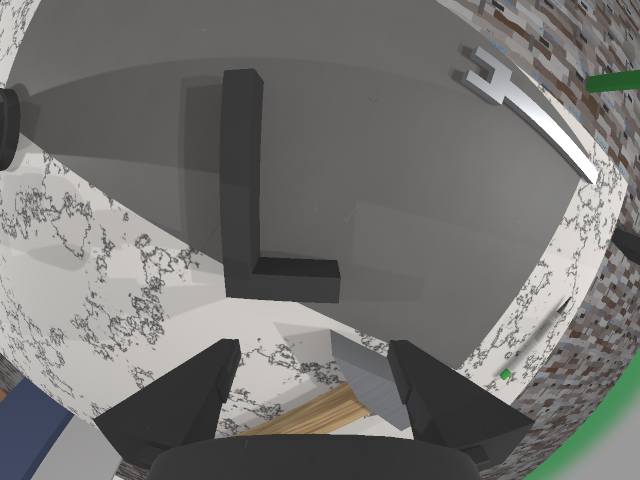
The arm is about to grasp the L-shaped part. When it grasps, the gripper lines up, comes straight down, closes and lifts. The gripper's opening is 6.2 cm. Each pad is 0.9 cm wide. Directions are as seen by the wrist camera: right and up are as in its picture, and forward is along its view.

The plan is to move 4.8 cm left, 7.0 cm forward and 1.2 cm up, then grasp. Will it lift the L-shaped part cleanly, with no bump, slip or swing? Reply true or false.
false
